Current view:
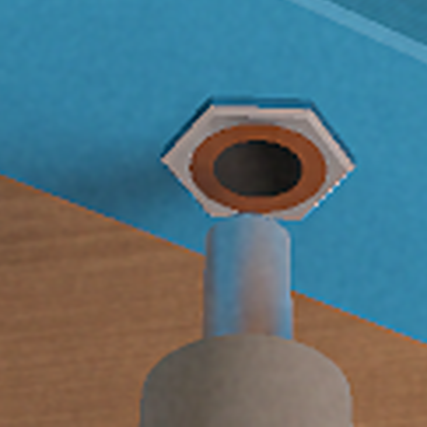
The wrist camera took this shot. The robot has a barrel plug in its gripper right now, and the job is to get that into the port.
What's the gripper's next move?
Swing the barrel plug's back end 2° away from the camera, pivoting on its leading end. Shift the barrel plug 0.6 mm right. Then push it straight in.
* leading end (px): [247, 231]
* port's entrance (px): [258, 169]
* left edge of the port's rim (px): [213, 167]
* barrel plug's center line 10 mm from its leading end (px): [246, 381]
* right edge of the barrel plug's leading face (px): [277, 231]

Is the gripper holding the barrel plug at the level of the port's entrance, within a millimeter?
no
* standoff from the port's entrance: 4.6 mm
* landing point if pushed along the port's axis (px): [249, 169]
